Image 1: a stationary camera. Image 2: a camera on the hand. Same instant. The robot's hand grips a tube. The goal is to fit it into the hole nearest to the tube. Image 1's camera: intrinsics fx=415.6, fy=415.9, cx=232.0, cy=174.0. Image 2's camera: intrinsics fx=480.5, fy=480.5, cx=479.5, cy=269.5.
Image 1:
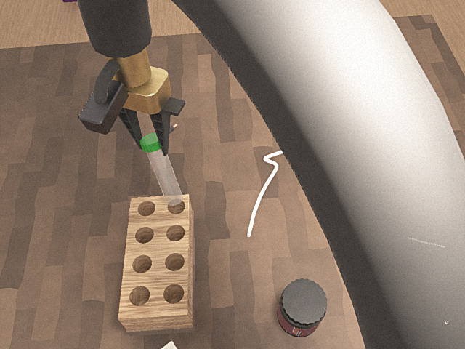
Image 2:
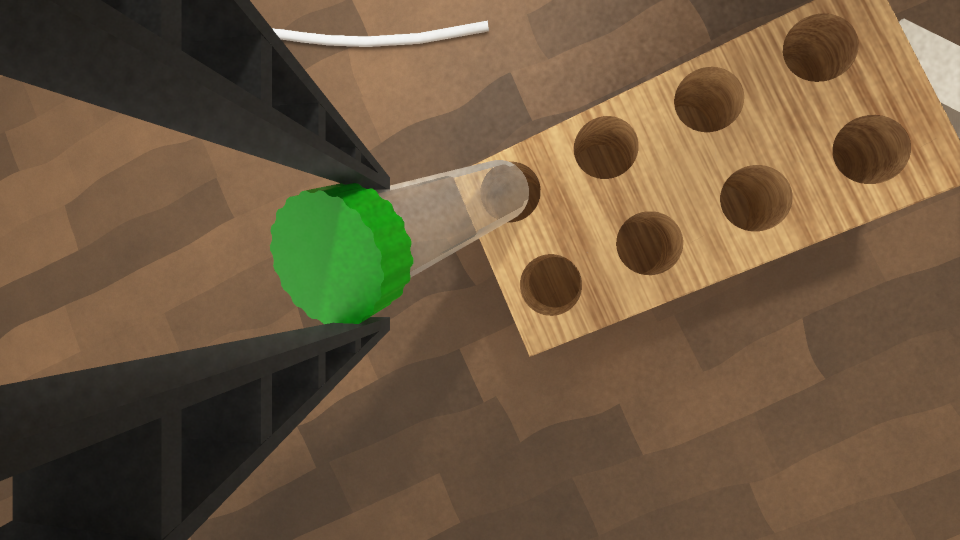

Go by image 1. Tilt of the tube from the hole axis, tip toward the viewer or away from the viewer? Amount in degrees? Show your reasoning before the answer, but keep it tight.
If it were straight, the tube would be seen about 34° from end-on
It's seen about 55° from end-on
Its rear end leans 55 - 34 = 21° away from the viewer, so its tip points toward the viewer
Answer: 21 degrees toward

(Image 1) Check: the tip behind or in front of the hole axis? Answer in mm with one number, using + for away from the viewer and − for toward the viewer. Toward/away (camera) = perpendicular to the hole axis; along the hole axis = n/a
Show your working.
Tip at (175, 200), hole at (176, 206)
Gap along the axis ≈ 12.7 mm
Pushed straight in, it lands at (176, 205)
Its miss has a component of 1.5 px away from the viewer
Scale that way ≈ 0.54 px/mm
Offset = 1.5 / 0.54 = 2.8 mm
Answer: 2.8

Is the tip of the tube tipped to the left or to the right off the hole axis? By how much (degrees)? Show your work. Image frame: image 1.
Tip at (175, 200)
50 mm back along its center line: (165, 174)
If it were straight, that would be at (170, 181)
The difference has a component of 3.1 px to the left
At about 0.69 px/mm, that's 3.1 / 0.69 = 4.5 mm
Its rear end leans asin(4.5 / 50) = 5° that way, so its tip points to the right
Answer: 5 degrees right
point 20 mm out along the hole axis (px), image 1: (174, 199)
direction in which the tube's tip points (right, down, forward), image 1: [0.22, 0.80, 0.55]
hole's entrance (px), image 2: (510, 192)
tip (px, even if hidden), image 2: (500, 190)
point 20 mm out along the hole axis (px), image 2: (504, 184)
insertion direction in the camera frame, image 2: [0.19, 0.00, 0.98]
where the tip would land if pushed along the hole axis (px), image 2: (504, 195)
